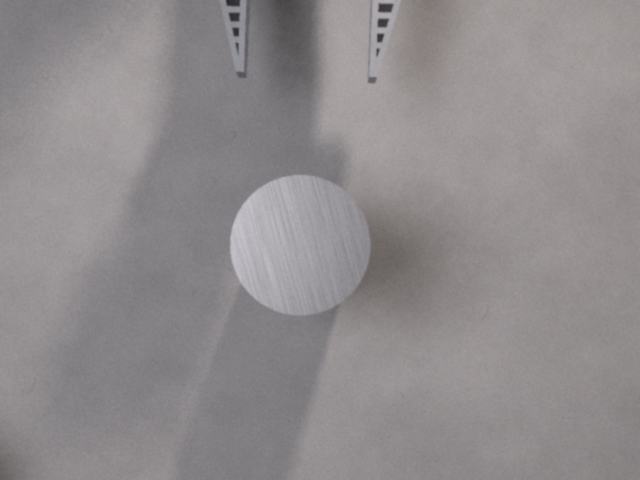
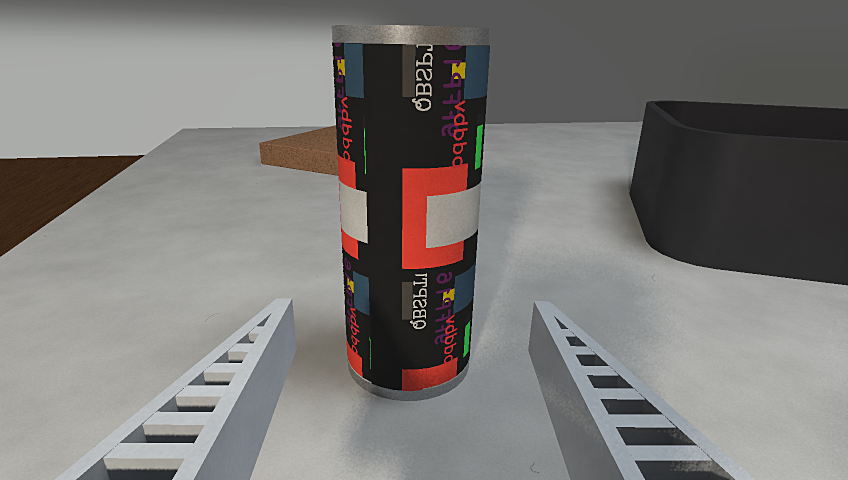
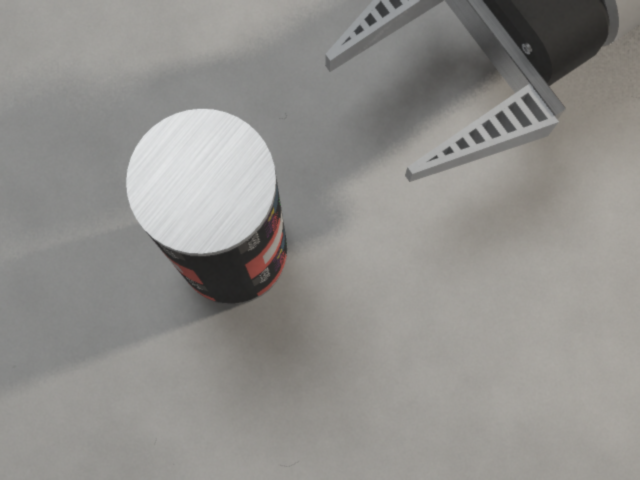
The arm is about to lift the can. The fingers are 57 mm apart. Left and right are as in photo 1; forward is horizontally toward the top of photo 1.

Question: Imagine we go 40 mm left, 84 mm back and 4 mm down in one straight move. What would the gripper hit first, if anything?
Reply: The can
